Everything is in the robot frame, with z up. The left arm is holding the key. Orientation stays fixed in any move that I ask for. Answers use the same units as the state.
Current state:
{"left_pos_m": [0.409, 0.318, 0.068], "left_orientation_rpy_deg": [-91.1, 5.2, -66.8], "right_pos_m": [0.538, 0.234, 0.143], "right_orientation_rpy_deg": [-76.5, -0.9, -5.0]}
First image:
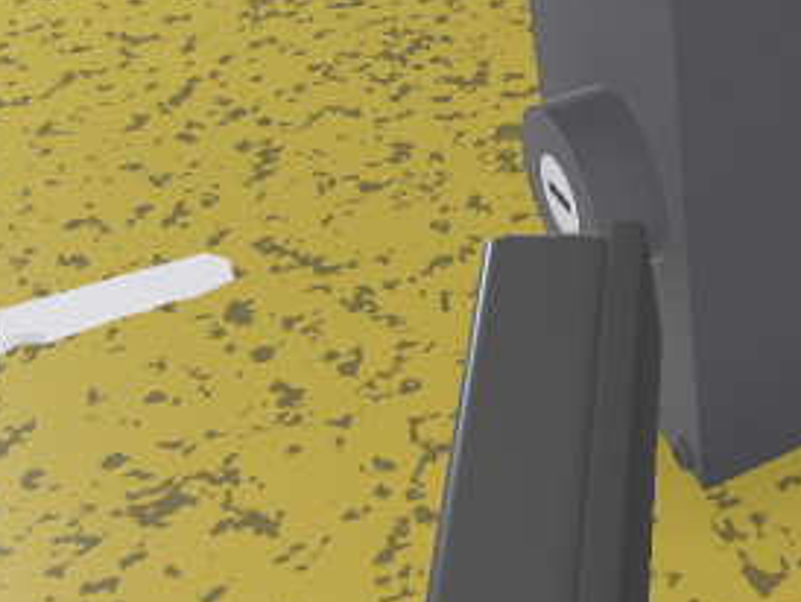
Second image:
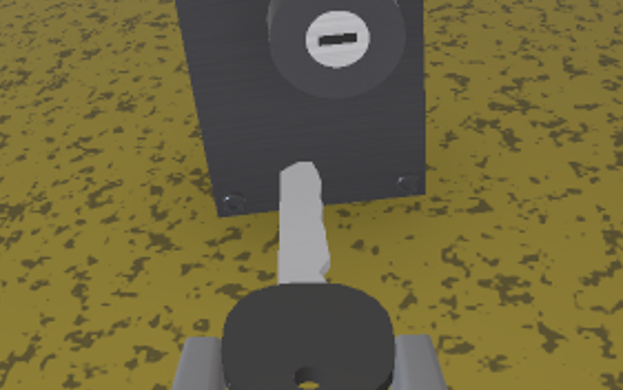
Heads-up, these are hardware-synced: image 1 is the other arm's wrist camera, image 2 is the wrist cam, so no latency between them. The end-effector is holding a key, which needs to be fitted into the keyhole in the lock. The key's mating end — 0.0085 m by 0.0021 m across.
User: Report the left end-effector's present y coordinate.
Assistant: 0.318
